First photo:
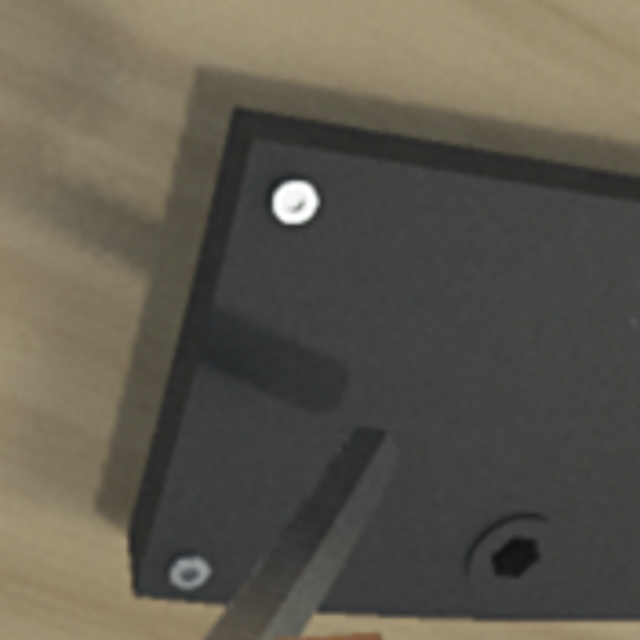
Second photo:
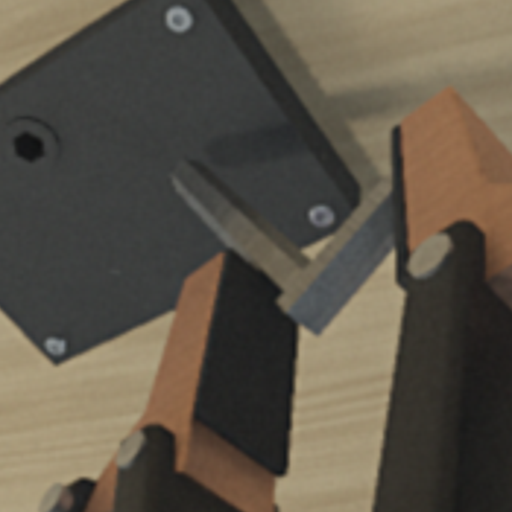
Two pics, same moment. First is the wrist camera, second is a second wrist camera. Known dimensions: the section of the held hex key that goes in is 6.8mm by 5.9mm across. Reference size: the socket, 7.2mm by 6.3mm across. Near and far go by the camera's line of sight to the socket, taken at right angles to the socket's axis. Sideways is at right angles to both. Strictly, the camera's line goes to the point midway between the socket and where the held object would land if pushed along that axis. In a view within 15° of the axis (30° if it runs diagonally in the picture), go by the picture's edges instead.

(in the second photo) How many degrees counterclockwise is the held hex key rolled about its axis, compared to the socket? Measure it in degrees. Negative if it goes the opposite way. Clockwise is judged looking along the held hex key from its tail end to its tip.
10
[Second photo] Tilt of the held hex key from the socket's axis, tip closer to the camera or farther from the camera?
farther
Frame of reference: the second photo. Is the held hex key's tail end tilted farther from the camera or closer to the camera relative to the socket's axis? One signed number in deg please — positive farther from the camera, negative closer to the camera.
-26
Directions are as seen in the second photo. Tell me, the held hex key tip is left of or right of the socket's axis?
right
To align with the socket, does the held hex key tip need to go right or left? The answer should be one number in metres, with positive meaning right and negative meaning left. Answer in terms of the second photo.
-0.029
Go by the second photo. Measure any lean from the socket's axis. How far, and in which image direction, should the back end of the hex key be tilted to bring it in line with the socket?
15° to the left
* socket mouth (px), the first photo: (515, 557)
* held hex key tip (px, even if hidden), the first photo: (371, 451)
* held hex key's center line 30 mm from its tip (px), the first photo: (283, 590)
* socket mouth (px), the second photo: (28, 147)
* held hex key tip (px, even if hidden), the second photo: (187, 175)
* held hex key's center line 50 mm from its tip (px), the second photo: (286, 271)
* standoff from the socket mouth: 0.007 m
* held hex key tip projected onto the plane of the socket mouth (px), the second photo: (194, 154)
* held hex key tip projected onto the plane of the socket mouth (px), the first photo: (354, 417)
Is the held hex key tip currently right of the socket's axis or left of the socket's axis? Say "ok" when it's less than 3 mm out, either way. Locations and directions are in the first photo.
left
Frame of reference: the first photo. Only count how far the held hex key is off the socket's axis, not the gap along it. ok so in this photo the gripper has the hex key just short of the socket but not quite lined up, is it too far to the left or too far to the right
too far to the left
